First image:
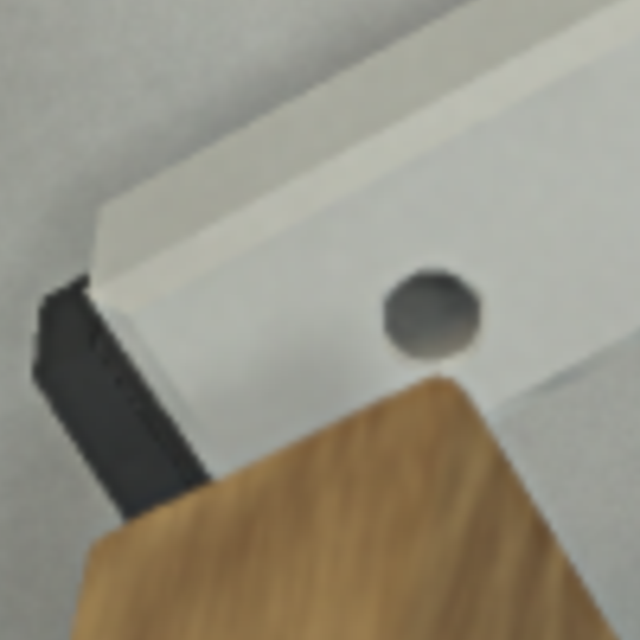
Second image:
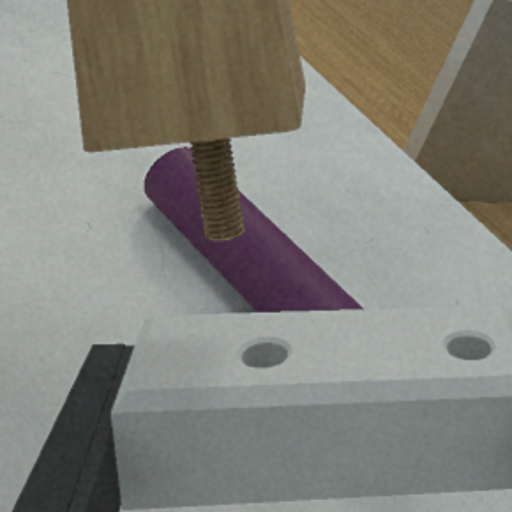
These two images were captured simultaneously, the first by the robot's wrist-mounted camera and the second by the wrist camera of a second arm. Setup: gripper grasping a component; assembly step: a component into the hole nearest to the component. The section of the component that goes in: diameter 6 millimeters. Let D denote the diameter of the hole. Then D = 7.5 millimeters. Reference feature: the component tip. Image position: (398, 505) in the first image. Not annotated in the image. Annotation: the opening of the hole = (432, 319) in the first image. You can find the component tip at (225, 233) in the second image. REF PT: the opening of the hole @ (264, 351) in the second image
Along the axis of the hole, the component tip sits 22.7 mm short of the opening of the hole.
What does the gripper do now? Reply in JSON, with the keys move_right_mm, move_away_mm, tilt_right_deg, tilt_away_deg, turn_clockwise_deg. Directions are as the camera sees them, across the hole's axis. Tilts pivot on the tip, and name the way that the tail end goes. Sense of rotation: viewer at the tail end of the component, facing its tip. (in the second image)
{"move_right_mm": 5.2, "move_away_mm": 1.7, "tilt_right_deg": 6, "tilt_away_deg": -5, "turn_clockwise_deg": 0}
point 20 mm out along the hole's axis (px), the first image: (442, 431)
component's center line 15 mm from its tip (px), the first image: (376, 605)
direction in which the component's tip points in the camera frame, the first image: [0.03, -0.39, 0.92]
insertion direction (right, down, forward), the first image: [-0.09, -0.40, 0.91]
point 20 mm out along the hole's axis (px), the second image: (260, 241)
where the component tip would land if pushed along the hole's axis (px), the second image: (232, 361)
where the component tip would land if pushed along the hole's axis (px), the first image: (390, 373)
